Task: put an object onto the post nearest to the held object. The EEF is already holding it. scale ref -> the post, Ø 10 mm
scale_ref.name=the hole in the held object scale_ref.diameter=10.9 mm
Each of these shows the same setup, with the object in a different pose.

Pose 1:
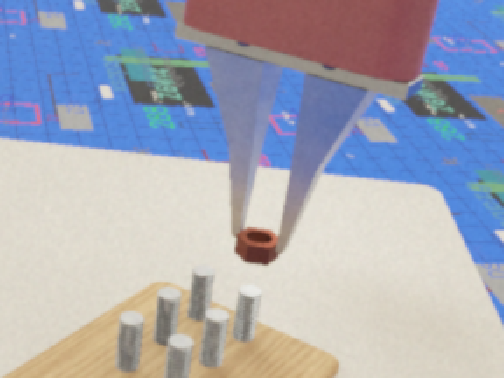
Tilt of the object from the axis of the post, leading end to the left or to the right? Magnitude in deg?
0 degrees
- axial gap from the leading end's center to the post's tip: 17 mm

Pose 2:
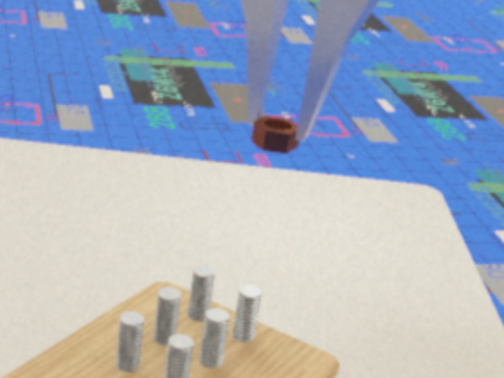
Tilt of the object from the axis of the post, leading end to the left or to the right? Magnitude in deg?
0 degrees
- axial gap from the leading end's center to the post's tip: 66 mm

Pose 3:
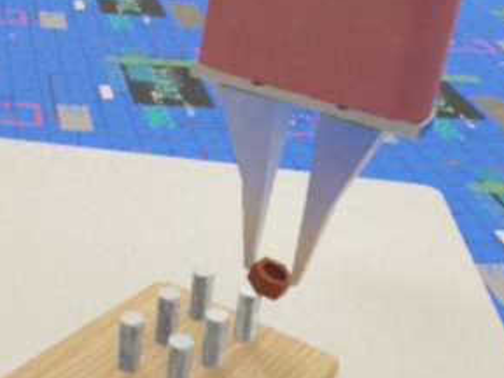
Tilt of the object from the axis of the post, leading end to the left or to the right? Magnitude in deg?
left, 19 degrees
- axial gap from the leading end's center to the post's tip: 3 mm
